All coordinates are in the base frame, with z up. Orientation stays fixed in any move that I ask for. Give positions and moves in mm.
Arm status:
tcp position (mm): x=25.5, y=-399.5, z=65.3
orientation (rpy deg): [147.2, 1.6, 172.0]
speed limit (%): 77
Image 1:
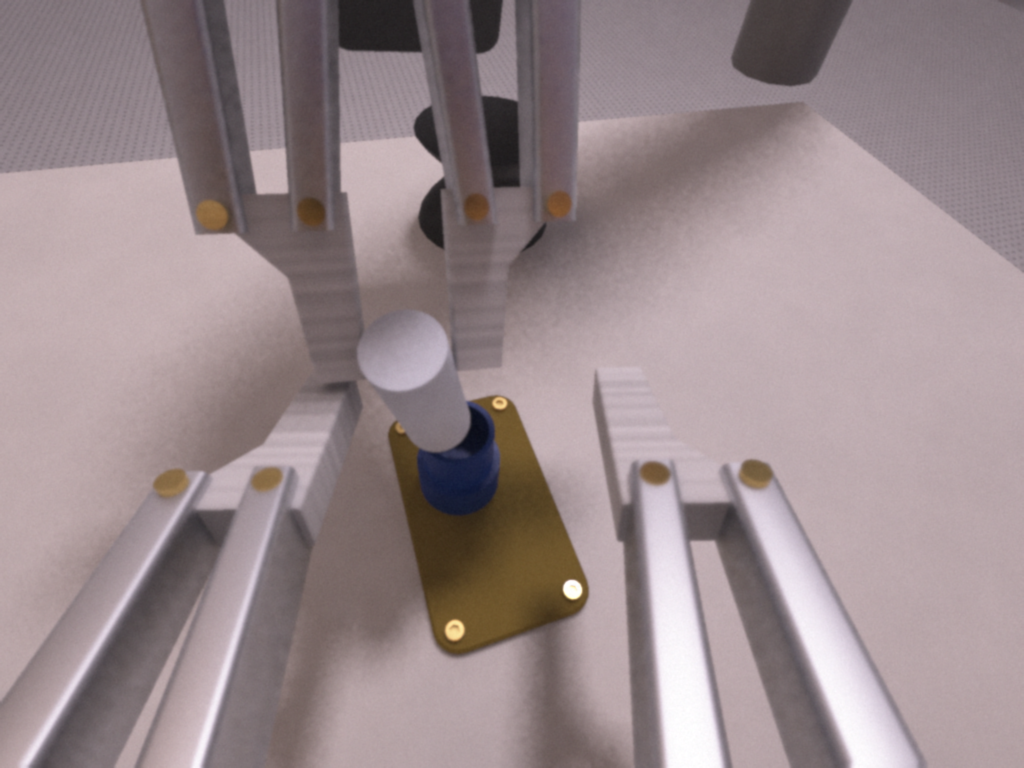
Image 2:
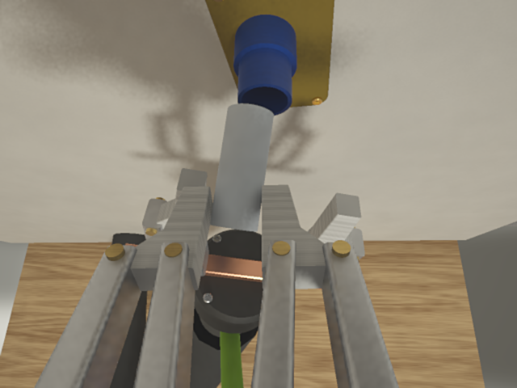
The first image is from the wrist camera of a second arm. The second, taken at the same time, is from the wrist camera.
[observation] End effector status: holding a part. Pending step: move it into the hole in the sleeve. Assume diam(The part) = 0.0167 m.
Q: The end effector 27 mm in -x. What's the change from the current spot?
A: x=-27.0, y=0.0, z=0.0
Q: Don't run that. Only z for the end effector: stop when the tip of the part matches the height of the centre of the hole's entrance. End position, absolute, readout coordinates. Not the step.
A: x=25.5, y=-399.5, z=60.2
